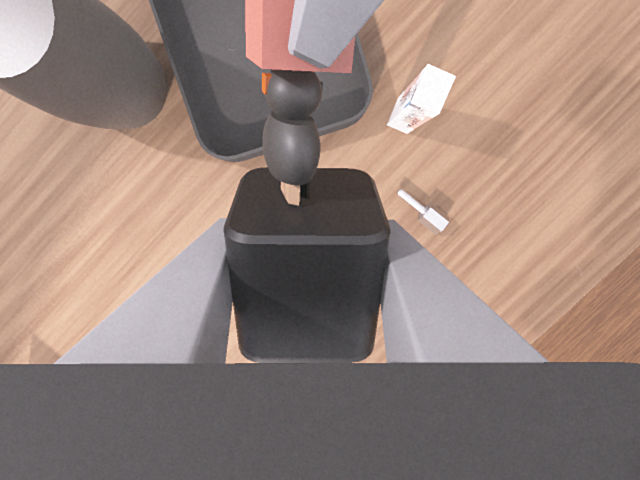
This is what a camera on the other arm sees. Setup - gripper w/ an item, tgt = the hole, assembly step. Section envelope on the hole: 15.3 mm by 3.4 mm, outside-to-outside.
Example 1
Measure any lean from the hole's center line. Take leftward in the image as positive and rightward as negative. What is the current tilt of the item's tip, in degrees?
3°

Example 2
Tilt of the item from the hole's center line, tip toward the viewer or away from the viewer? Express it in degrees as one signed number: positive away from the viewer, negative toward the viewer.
-4

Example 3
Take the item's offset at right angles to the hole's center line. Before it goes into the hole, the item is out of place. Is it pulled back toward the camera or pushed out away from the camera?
Pulled back

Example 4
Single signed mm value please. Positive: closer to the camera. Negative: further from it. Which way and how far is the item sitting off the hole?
7.8

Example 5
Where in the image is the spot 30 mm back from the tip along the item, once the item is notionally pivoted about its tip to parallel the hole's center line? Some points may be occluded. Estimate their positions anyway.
[285, 70]

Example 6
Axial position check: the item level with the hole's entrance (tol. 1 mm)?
Yes

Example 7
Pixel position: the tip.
[288, 195]

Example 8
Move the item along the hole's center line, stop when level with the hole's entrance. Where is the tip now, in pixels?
[288, 197]

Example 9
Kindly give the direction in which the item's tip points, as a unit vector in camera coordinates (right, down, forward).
[-0.07, 0.87, 0.48]

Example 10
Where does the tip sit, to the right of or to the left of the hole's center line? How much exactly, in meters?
Left, 0.0032 m

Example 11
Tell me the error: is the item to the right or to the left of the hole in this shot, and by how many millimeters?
To the left, 3.2 millimeters

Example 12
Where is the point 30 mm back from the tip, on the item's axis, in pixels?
[293, 69]

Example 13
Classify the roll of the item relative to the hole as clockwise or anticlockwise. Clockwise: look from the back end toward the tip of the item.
Anticlockwise

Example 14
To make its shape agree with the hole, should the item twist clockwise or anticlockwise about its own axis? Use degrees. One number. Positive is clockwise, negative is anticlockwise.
14

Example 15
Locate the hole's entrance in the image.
[300, 184]

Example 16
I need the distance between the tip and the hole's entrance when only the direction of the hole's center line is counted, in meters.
0.0006 m
